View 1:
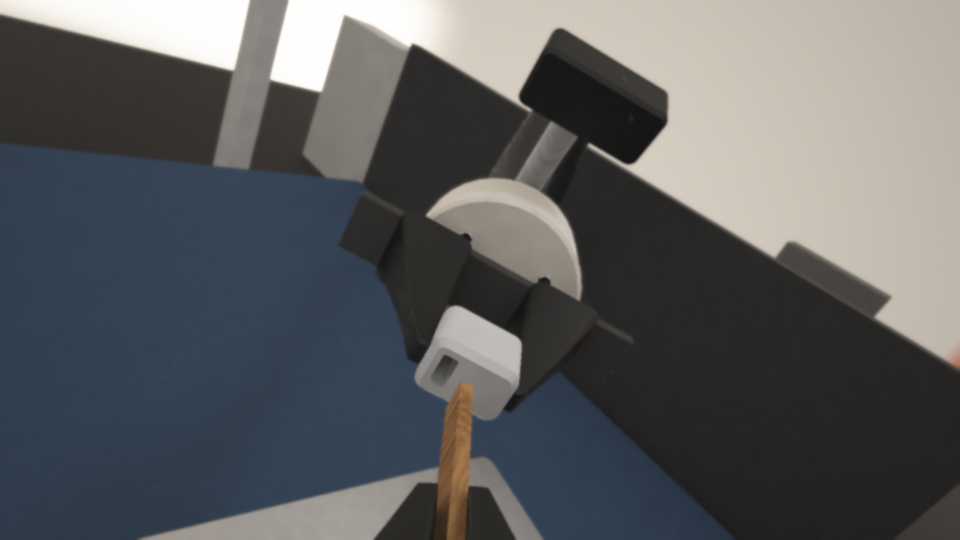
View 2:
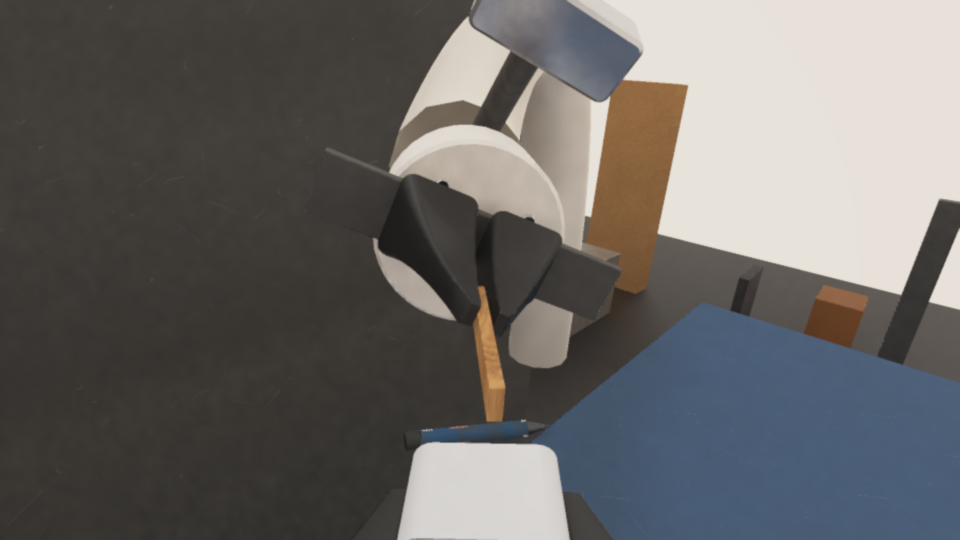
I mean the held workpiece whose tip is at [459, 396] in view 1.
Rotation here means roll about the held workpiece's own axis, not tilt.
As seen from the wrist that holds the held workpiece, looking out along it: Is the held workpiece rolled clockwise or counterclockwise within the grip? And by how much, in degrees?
21 degrees clockwise

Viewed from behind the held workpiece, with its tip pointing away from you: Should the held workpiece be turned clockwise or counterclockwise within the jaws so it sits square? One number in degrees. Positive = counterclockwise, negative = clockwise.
21
